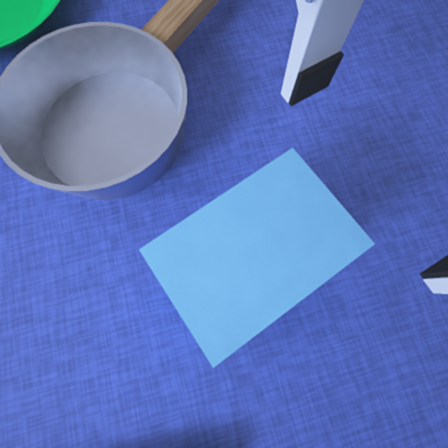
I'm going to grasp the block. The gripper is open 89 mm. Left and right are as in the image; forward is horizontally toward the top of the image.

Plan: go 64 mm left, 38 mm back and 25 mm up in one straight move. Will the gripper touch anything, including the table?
No.
